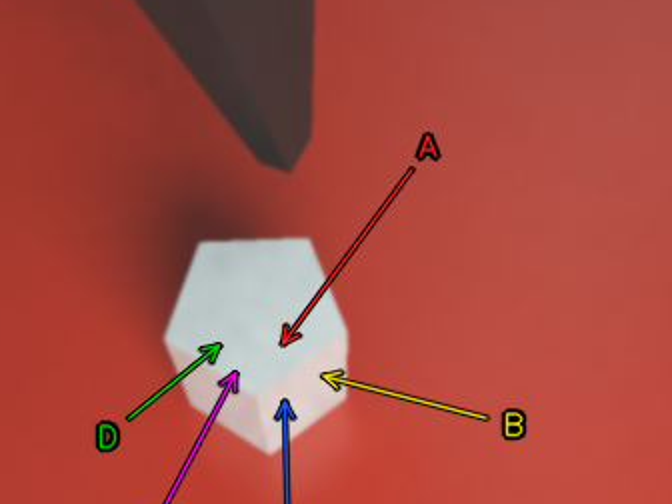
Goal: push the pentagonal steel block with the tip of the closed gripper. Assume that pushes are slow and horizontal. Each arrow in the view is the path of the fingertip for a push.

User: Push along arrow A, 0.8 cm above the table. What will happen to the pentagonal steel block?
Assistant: It slides along with almost no turn.
